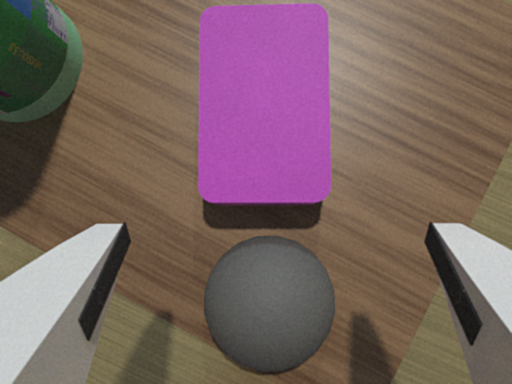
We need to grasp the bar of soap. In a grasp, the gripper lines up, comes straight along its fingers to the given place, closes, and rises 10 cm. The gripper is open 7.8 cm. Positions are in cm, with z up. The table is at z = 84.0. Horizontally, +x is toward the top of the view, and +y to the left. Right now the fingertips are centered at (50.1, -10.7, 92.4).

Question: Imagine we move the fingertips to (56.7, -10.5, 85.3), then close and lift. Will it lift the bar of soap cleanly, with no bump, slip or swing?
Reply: Yes.
